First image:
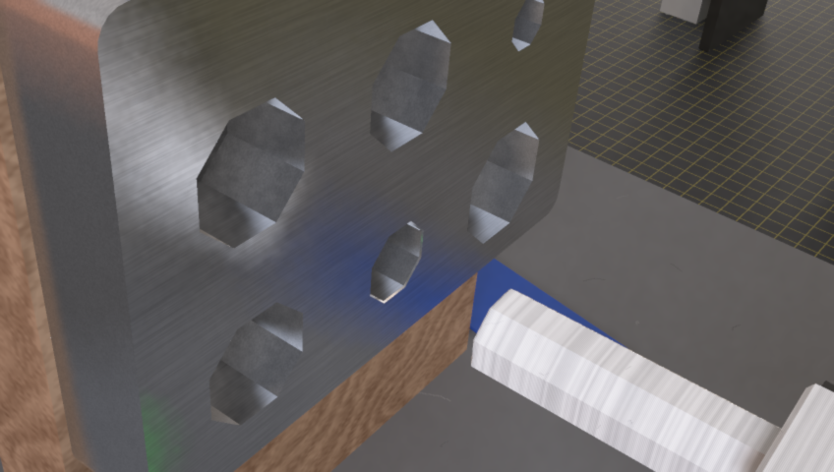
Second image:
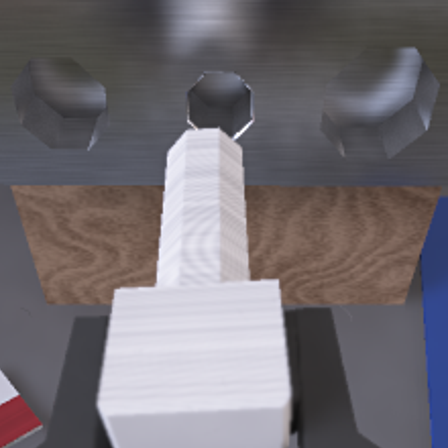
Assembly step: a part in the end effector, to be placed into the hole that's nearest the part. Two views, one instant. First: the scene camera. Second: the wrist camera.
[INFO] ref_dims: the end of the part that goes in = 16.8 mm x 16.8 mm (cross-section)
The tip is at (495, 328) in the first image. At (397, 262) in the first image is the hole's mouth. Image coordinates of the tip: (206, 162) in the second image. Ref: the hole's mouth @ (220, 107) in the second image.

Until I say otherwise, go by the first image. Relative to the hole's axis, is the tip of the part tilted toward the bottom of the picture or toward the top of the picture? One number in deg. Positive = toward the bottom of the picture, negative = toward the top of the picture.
0
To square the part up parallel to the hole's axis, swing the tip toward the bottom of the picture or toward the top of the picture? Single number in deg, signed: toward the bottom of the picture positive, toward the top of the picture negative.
0
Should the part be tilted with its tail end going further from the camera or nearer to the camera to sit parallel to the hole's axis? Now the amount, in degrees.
nearer, 1°
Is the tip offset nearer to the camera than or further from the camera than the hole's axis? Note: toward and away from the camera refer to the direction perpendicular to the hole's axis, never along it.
nearer
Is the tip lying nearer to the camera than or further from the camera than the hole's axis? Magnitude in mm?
nearer, 2.3 mm
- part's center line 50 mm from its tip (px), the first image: (734, 459)
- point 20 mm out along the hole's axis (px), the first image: (475, 304)
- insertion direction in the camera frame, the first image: [-0.80, -0.40, 0.45]
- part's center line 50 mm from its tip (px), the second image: (204, 315)
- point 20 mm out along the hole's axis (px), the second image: (220, 146)
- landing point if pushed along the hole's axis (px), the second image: (207, 108)
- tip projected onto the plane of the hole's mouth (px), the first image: (387, 270)
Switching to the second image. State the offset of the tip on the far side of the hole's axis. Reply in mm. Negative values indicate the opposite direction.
0.3
